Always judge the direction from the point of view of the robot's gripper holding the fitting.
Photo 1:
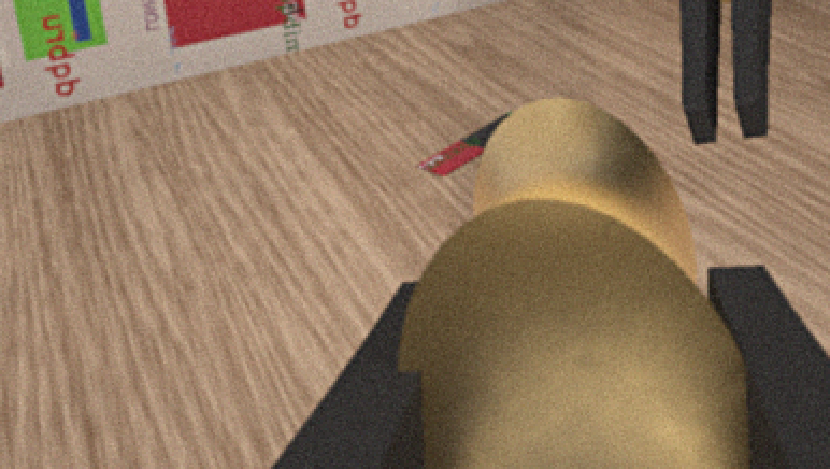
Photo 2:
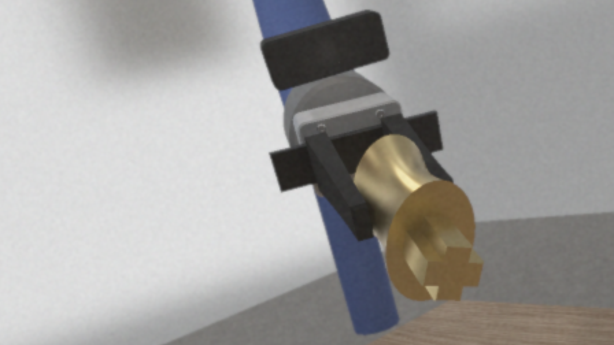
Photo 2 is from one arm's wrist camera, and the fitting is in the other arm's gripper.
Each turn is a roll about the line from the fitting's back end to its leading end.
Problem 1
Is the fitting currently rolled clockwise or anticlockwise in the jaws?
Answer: Anticlockwise
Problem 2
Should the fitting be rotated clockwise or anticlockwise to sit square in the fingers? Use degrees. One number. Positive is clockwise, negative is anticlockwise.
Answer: 19.8
